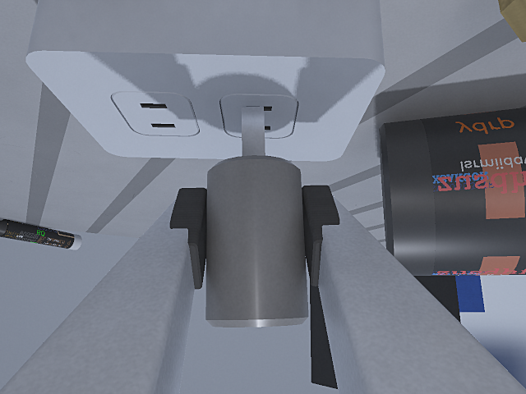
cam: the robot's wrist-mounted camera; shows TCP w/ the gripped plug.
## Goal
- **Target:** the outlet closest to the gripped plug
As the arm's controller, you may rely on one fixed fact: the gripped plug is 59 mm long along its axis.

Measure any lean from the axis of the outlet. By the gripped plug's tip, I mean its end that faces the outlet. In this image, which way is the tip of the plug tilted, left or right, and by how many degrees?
Left, 3 degrees
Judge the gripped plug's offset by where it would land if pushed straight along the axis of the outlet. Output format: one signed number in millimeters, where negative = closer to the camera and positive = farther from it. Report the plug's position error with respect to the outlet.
-4.8
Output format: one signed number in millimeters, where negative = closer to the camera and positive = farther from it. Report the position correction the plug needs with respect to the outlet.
4.8
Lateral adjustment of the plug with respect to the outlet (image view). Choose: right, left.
Right
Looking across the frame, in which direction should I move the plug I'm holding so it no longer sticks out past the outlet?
To the right.
